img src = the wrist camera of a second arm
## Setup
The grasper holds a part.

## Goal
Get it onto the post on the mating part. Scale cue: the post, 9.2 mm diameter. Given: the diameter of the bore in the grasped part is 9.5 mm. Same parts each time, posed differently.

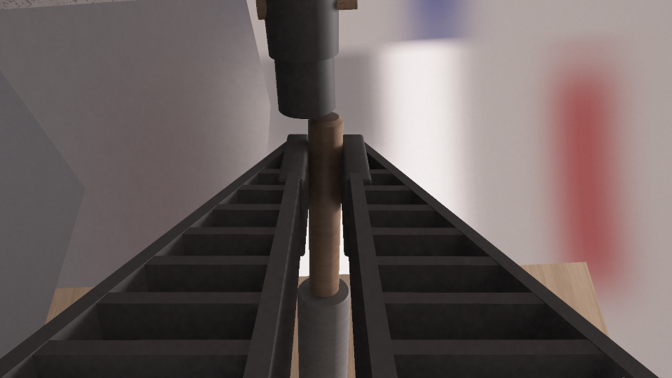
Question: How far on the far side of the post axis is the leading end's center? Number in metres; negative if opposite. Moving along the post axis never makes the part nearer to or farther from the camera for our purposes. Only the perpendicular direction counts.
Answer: 0.001
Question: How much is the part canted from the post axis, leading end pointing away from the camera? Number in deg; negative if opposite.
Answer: -1
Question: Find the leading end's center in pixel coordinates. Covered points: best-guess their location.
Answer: (307, 108)
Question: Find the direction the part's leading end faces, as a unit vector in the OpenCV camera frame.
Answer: [0.03, 0.87, 0.49]

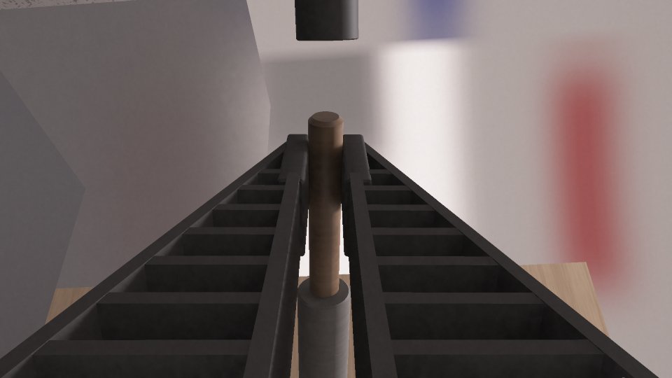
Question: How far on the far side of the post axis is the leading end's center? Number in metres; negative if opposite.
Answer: -0.003
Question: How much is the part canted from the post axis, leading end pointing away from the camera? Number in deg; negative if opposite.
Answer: -13
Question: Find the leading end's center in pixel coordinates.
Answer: (327, 39)
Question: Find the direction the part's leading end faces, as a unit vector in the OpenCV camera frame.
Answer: [0.02, 0.96, 0.29]

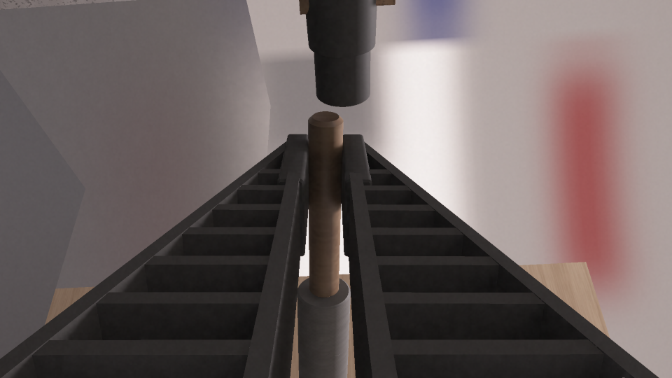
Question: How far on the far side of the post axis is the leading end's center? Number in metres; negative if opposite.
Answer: 0.011
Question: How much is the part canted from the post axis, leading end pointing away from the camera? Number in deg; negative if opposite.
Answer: 7
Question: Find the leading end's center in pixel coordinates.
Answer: (343, 94)
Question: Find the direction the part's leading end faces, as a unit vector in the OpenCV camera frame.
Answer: [0.03, 0.80, 0.61]

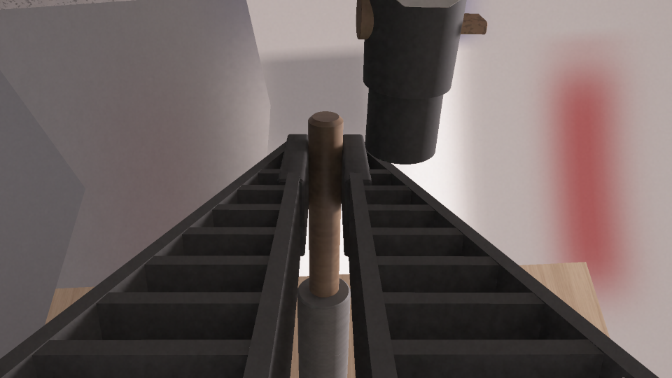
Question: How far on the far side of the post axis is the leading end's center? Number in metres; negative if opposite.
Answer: -0.029
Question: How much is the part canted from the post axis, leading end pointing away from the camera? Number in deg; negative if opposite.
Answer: 2
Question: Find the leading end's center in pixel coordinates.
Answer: (400, 148)
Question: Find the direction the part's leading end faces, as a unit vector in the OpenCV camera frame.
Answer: [-0.04, 0.85, 0.53]

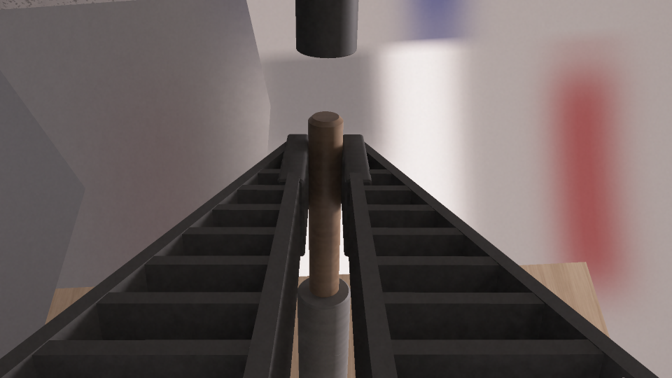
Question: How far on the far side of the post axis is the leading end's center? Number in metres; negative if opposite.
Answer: 0.000
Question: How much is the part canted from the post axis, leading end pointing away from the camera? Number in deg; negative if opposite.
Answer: 0
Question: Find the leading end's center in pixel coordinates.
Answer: (326, 49)
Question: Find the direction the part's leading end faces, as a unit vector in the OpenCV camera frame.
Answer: [-0.02, 0.87, 0.50]

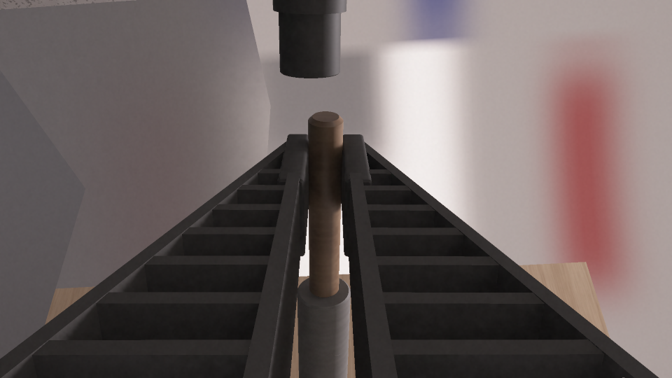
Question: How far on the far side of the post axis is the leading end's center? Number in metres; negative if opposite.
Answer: -0.002
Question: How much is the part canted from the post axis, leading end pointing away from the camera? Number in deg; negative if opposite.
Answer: -7
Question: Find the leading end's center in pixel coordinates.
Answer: (310, 72)
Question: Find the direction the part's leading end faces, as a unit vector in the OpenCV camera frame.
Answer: [-0.02, 0.92, 0.39]

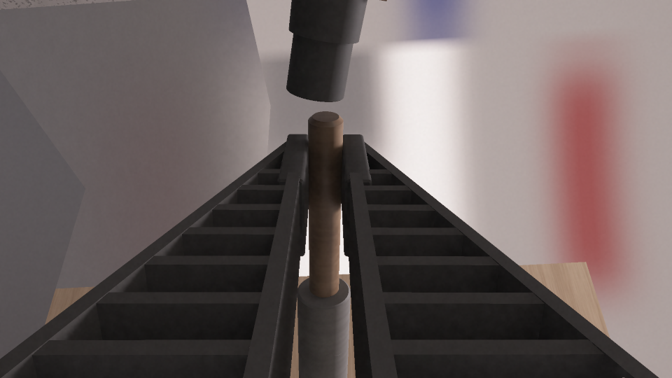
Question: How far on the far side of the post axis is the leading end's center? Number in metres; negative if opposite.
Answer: 0.000
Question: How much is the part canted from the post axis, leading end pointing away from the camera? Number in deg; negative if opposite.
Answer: -5
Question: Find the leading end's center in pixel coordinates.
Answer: (315, 93)
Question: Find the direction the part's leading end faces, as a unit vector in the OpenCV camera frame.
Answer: [-0.17, 0.90, 0.41]

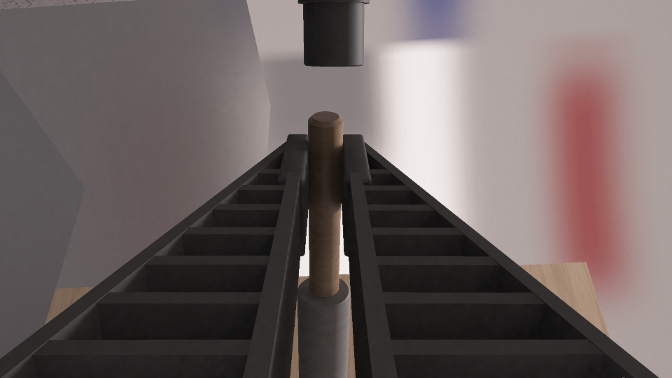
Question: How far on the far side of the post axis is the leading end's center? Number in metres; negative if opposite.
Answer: 0.000
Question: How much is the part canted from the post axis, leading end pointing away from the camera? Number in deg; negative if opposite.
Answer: -15
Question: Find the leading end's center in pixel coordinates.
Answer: (333, 65)
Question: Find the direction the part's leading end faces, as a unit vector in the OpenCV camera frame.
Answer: [0.00, 0.97, 0.26]
